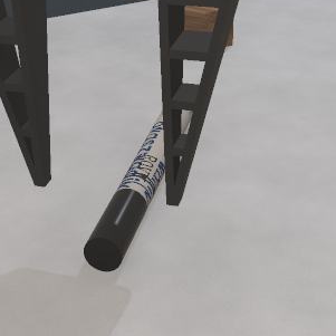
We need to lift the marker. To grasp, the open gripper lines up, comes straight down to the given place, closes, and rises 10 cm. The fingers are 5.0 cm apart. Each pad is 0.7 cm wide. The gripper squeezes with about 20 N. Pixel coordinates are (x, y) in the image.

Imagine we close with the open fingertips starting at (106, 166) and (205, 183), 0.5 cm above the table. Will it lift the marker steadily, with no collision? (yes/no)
yes
